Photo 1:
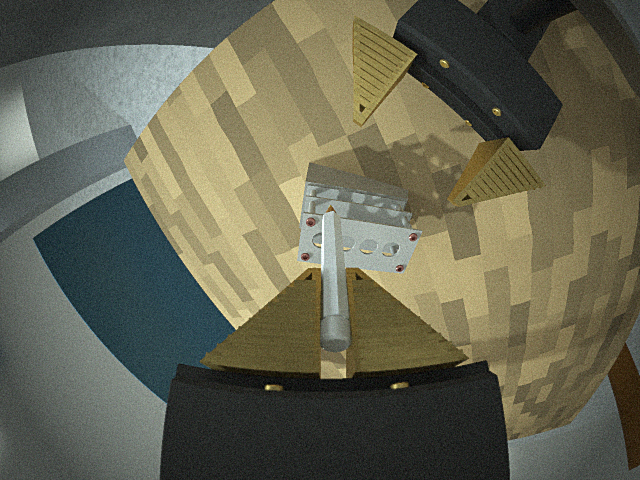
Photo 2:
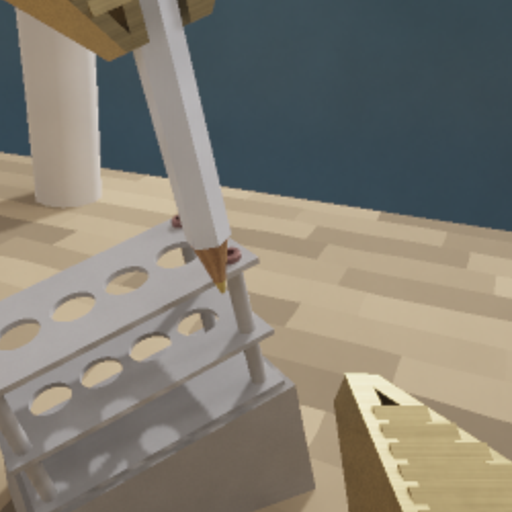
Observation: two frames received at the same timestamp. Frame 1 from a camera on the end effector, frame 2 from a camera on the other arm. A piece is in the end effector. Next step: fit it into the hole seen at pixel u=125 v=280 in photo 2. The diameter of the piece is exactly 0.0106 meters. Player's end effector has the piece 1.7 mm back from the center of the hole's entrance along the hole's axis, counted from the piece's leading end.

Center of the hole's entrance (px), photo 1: (345,243)
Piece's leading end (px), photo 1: (330,205)
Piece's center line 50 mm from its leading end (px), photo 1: (332,257)
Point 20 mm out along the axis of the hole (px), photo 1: (347,262)
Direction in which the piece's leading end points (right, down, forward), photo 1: [0.00, -0.57, 0.82]
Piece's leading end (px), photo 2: (222,292)
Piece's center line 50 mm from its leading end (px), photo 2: (171,95)
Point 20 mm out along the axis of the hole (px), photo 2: (103,218)
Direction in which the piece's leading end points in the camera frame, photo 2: [0.28, 0.79, 0.55]
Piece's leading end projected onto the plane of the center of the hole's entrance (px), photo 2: (224,298)
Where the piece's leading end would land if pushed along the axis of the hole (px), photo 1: (330,204)

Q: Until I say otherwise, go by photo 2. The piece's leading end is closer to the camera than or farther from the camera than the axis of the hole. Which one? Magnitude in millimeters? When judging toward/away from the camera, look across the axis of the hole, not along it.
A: Closer, 22.2 mm

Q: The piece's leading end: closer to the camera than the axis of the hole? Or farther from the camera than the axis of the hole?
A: Closer

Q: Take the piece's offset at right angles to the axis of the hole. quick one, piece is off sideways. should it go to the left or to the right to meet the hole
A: to the left

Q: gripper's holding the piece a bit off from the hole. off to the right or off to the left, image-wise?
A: to the right

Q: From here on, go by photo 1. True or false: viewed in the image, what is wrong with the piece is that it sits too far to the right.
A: False

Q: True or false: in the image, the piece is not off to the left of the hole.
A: False

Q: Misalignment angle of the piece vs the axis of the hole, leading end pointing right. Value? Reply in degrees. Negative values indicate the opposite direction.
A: 0
